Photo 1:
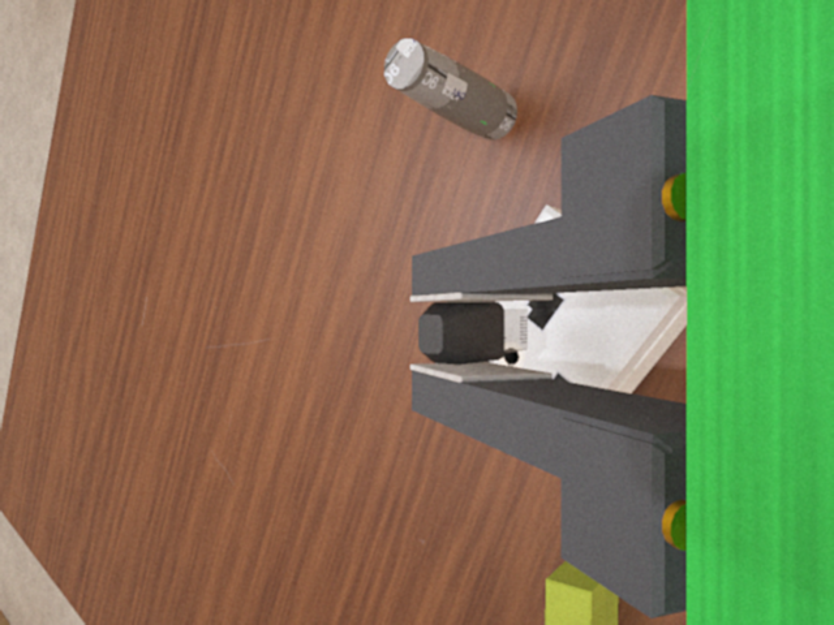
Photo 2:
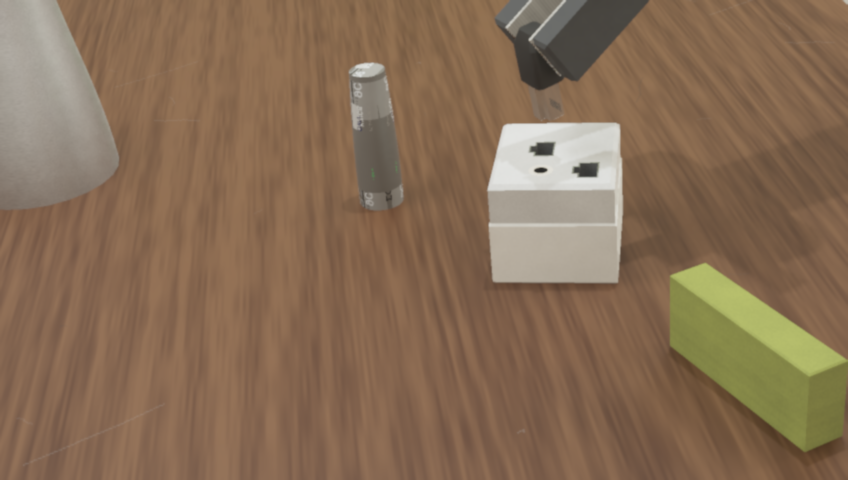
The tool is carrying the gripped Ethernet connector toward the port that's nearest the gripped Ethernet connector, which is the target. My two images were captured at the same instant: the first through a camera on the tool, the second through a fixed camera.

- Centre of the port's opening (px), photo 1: (545, 308)
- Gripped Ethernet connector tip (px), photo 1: (518, 329)
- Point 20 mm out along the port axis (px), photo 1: (517, 308)
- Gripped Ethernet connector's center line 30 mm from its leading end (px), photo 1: (449, 333)
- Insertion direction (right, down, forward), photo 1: [0.57, -0.01, 0.82]
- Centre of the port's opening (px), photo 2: (544, 148)
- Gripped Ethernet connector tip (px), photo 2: (549, 113)
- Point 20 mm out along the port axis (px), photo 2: (542, 103)
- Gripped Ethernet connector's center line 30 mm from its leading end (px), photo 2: (535, 45)
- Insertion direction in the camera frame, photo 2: [0.09, 0.87, 0.49]
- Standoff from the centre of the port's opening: 0.0179 m
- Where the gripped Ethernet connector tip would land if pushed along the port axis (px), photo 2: (551, 154)
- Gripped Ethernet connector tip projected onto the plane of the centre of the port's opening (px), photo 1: (543, 327)

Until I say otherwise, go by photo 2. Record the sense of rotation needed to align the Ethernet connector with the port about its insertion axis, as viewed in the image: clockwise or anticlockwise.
clockwise

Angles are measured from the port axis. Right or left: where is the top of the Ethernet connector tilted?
left

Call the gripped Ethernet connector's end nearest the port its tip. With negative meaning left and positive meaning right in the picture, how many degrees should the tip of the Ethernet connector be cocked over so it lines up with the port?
-7.6°

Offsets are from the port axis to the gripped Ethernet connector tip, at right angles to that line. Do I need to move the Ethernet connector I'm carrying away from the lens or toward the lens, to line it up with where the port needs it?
I need to move it away from the lens.

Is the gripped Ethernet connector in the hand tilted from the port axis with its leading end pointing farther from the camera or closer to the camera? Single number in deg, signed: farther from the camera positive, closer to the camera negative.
5.1

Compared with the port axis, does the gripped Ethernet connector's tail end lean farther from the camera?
No
